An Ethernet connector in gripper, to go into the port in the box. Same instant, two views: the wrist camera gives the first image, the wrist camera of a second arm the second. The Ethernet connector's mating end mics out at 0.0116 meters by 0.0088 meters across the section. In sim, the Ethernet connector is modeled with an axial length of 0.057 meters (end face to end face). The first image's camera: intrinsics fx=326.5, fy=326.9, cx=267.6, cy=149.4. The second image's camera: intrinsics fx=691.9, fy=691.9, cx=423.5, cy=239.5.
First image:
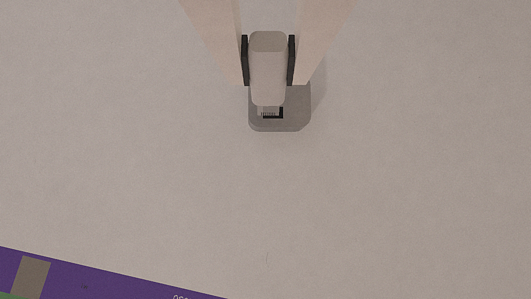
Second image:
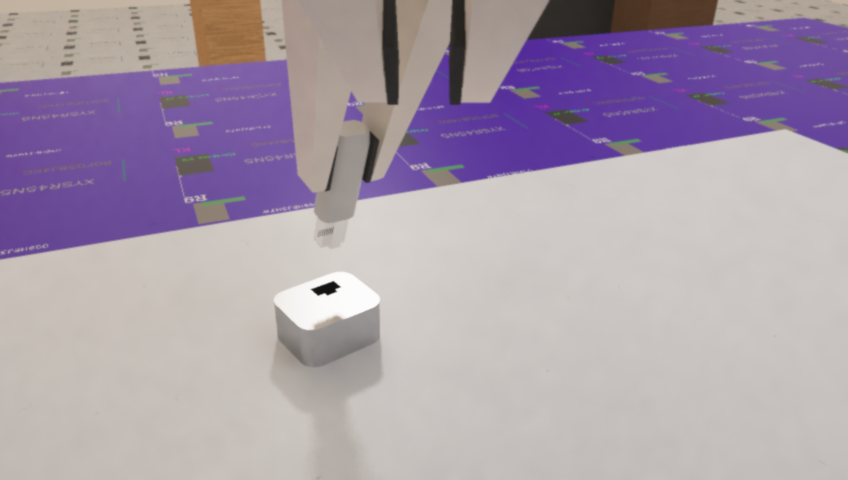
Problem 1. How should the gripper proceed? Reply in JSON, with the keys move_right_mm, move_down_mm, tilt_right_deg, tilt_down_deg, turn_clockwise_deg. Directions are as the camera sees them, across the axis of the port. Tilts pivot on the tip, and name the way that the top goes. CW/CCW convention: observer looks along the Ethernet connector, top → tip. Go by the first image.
{"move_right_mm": 4.5, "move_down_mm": -3.2, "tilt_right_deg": 4, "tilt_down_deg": 15, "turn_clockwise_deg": -1}
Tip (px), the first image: (268, 110)
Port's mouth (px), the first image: (273, 112)
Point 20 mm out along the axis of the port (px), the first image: (276, 105)
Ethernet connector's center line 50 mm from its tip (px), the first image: (268, 52)
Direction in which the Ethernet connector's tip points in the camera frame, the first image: [0.00, 0.35, 0.94]
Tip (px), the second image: (328, 240)
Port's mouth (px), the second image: (325, 288)
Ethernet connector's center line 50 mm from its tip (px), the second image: (347, 142)
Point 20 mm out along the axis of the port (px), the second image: (323, 248)
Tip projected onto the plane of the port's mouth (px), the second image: (331, 281)
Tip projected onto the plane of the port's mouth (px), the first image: (265, 117)
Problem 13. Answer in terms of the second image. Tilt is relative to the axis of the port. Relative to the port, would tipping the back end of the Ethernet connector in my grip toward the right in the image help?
No
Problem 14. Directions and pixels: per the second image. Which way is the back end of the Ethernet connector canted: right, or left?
It's canted right.
